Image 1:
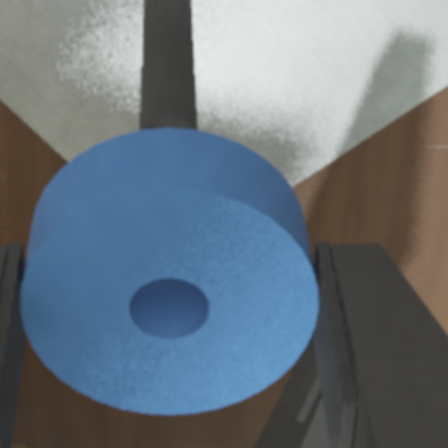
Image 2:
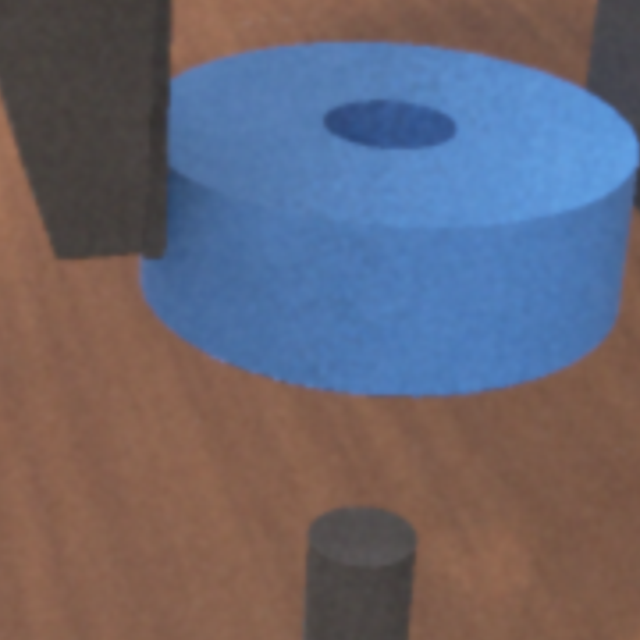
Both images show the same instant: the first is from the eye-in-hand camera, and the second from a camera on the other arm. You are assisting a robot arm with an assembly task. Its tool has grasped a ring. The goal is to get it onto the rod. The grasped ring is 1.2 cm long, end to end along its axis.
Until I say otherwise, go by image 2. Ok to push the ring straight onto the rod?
Yes. It's lined up and straight, so push it straight on.
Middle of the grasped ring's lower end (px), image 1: [168, 241]
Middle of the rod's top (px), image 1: [168, 141]
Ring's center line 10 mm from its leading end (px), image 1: [169, 294]
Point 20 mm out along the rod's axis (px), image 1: [169, 227]
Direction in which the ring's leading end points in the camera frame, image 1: [0.00, -0.49, 0.87]
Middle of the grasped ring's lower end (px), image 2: [380, 280]
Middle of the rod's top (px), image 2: [362, 535]
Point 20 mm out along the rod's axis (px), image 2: [378, 312]
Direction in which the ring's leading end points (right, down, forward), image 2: [-0.04, 0.84, 0.54]
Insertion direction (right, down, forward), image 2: [-0.04, 0.84, 0.54]
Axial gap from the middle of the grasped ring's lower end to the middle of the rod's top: 22.7 mm
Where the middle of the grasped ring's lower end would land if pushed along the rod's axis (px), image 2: [362, 536]
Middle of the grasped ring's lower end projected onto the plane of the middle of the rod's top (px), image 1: [168, 142]
